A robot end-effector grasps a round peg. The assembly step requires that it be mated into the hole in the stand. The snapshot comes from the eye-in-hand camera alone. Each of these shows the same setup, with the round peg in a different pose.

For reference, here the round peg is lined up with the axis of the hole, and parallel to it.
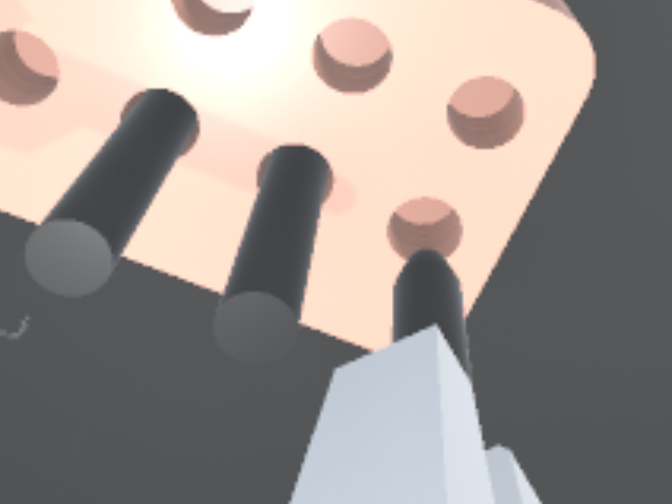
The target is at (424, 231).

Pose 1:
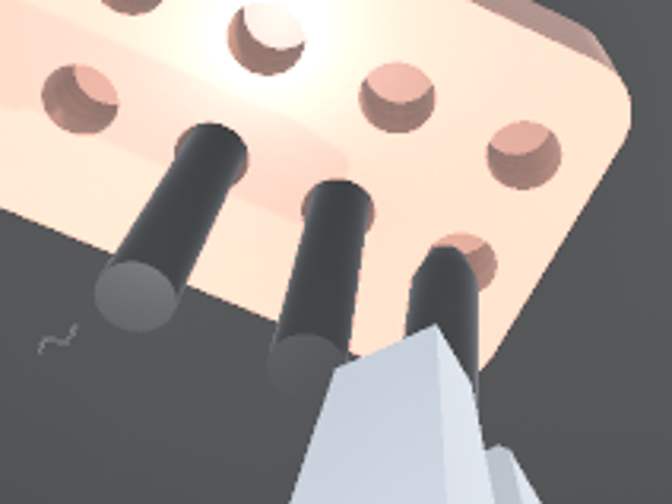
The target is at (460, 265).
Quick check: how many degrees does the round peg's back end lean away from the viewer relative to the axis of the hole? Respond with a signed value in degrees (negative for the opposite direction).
0

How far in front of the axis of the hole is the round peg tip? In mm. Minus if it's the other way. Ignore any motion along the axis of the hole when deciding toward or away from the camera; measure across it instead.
+7.4

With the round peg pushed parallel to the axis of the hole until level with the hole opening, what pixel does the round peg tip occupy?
(444, 216)

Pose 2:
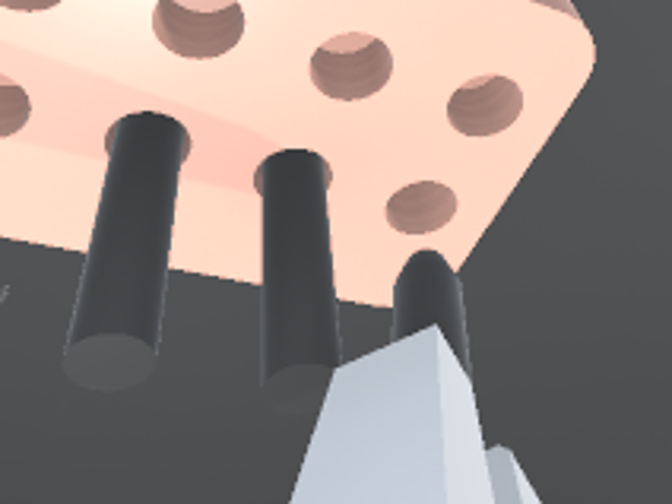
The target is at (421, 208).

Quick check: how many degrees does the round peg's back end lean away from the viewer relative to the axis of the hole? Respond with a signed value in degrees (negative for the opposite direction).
-17

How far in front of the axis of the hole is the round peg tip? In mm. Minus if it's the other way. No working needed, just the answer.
+1.8

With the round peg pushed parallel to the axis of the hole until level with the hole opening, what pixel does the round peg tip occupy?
(412, 200)

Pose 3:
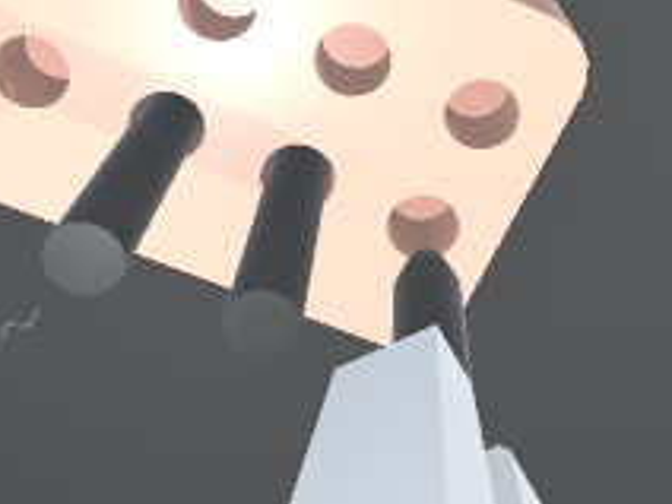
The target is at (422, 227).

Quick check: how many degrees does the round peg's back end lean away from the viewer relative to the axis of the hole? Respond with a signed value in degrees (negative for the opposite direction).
-1

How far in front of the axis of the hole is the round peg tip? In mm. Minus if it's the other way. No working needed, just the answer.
+1.9

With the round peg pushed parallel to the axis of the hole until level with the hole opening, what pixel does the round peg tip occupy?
(423, 215)

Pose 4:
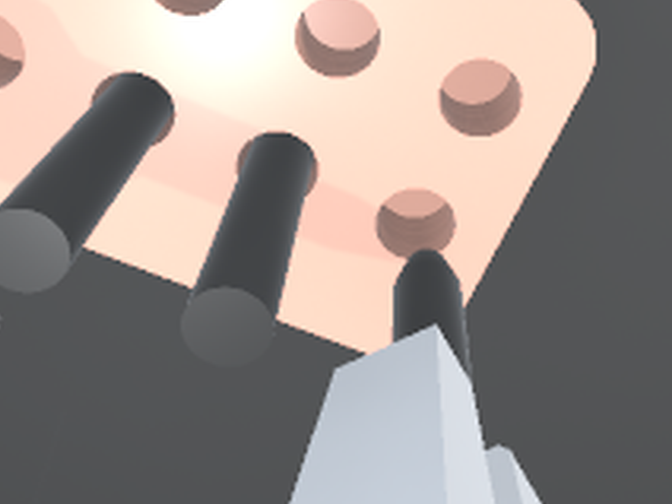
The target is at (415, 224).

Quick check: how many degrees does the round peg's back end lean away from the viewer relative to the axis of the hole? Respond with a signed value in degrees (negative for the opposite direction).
0

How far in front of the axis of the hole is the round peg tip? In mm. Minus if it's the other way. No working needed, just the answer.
-4.2

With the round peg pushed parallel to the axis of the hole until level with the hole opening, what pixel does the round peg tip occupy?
(425, 255)

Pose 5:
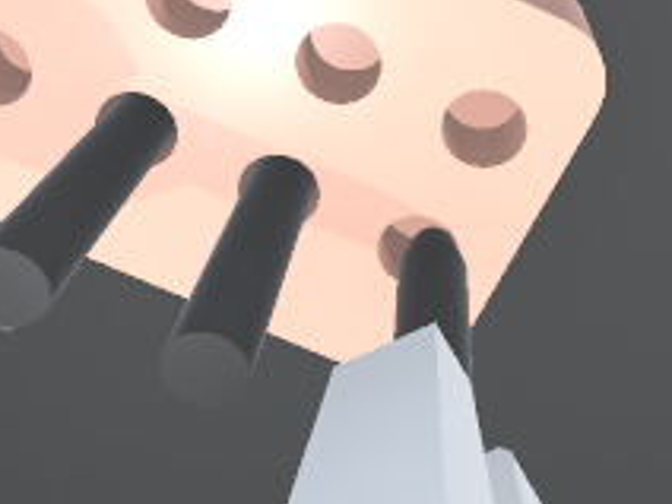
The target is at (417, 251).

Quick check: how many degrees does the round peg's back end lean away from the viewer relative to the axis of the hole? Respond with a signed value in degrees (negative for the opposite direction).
+4

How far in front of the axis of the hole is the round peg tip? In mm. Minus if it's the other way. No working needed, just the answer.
+1.4

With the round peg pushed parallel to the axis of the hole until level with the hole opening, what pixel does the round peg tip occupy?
(433, 242)

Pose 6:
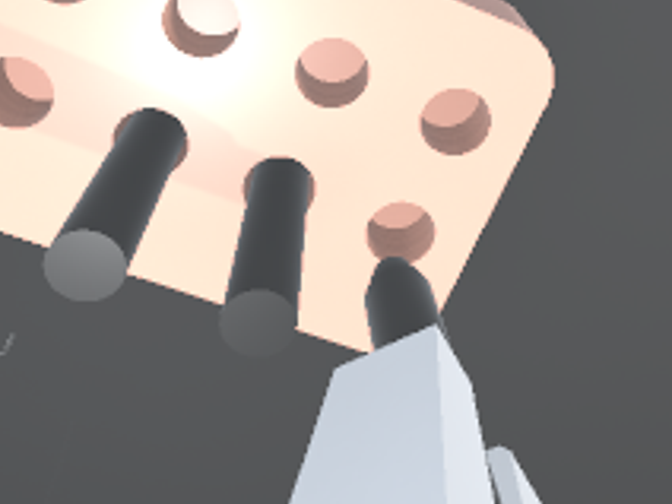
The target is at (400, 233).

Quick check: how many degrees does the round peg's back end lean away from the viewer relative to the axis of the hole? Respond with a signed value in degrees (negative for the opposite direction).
-1

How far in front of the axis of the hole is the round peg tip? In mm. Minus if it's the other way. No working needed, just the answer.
+4.0

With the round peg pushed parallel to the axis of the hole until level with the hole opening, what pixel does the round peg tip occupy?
(386, 209)

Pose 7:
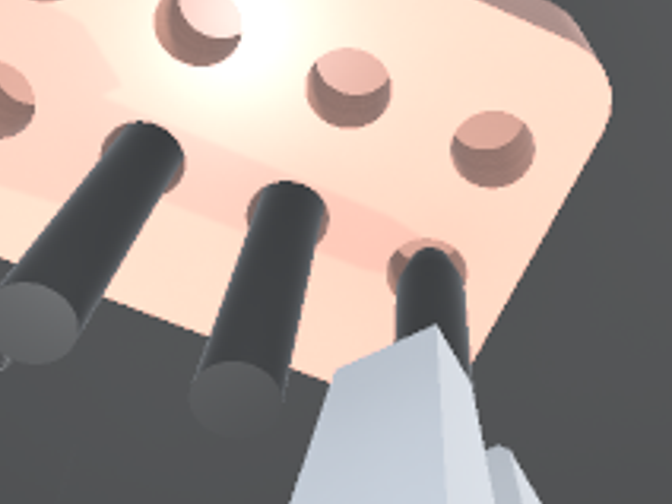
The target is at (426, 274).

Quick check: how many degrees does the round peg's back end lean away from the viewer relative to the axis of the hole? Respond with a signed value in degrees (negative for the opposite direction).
0

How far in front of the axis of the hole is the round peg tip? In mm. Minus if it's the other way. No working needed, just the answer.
+1.3

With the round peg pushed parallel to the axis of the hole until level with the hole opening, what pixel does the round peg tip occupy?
(429, 264)
